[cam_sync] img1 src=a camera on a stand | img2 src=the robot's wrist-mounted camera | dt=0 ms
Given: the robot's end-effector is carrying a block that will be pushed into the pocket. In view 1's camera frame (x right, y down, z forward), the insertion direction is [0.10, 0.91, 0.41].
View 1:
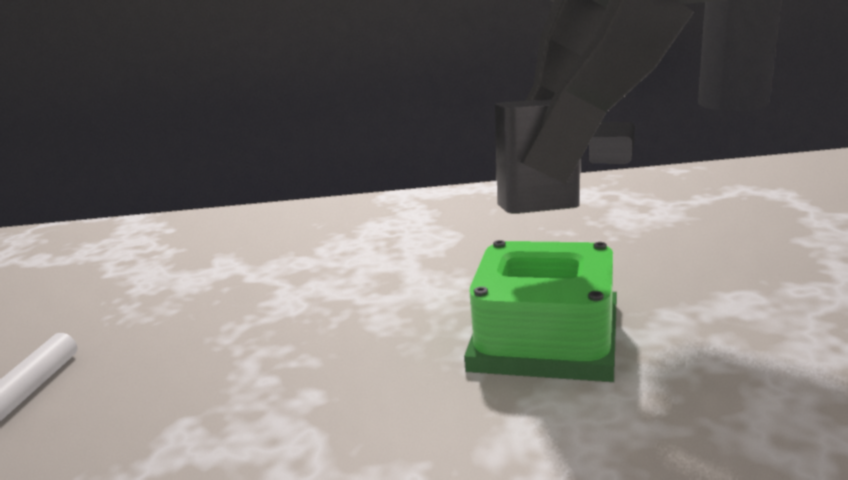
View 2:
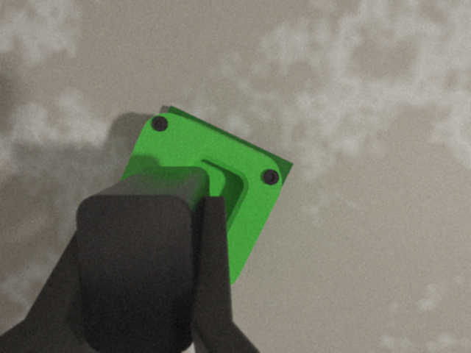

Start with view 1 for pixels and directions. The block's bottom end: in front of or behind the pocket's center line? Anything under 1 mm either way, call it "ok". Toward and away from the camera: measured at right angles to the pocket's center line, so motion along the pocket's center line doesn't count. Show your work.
View 1: leading end at [537, 205], pocket at [540, 264]
View 2: leading end at [176, 216], pocket at [204, 204]
Let g be the gap along the axis, d the offset away from view 1's camera, and s the offset to the right in view 1
s ≈ -0.4 mm
In view 1 it looks 23.2 mm out along the axis: 0.9 g + 0.44 d = 23.2
In view 2 it looks -3.0 mm across the axis (down is positive): 0.87 d + 0.49 s = -3.0
Solving: g = 27.4 mm, d = -3.2 mm
So: in front
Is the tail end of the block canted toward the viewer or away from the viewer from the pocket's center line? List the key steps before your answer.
Leading end at [537, 205]
30 mm back along its center line: [537, 128]
If it were straight, that would be at [535, 130]
The difference has a component of 2.4 px away from the viewer
At about 0.7 px/mm, that's 2.4 / 0.7 = 3.4 mm
Its tail end leans asin(3.4 / 30) = 7° that way, so its leading end points toward the viewer
So: away
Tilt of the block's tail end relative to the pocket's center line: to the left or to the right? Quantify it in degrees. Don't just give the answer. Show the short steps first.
Leading end at [537, 205]
30 mm back along its center line: [537, 128]
If it were straight, that would be at [535, 130]
The difference has a component of 2.1 px to the right
At about 2.68 px/mm, that's 2.1 / 2.68 = 0.8 mm
Its tail end leans asin(0.8 / 30) = 2° that way, so its leading end points to the left
So: 2° right
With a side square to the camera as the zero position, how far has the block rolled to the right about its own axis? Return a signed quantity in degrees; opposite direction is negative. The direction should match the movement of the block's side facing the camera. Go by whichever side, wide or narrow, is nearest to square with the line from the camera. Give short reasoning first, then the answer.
Across its leading end, its midline runs from [501, 208] to [573, 201]
Square to the camera, that would run from [500, 205] to [576, 204]
So it's rolled about 19° to the right
So: 19
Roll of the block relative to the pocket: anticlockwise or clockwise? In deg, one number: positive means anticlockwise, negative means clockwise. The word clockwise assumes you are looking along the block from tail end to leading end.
25
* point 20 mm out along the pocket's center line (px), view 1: [539, 219]
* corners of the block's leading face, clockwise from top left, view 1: [494, 202], [564, 196], [583, 207], [508, 215]
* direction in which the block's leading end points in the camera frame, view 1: [0.06, 0.95, 0.31]
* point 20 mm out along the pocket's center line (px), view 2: [191, 216]
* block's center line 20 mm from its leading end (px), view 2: [161, 239]
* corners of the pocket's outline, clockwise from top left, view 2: [196, 155], [247, 180], [212, 253], [162, 228]
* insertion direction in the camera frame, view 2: [0.10, -0.09, 0.99]
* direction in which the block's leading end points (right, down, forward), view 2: [0.00, -0.15, 0.99]
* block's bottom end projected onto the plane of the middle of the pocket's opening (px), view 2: [196, 201]
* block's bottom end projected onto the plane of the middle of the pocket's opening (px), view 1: [539, 267]
